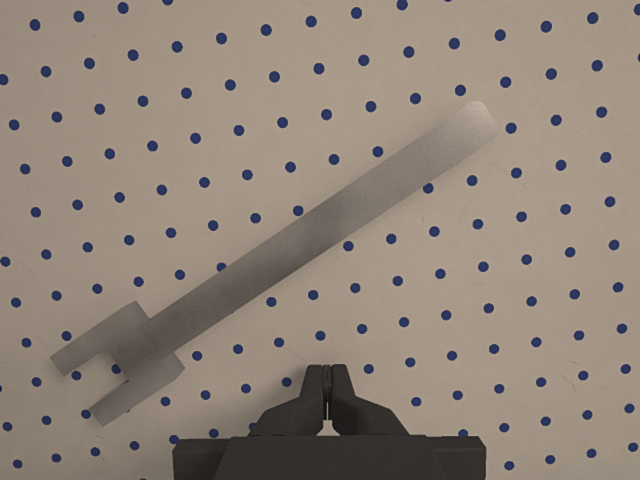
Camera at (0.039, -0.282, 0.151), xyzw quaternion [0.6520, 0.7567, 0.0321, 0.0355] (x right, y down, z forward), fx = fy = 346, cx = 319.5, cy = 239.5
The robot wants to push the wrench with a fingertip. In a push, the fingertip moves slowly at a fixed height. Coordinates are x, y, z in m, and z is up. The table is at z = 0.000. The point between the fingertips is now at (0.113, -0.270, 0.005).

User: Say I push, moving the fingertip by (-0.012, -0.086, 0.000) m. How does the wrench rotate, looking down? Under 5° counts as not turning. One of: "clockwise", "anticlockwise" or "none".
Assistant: clockwise
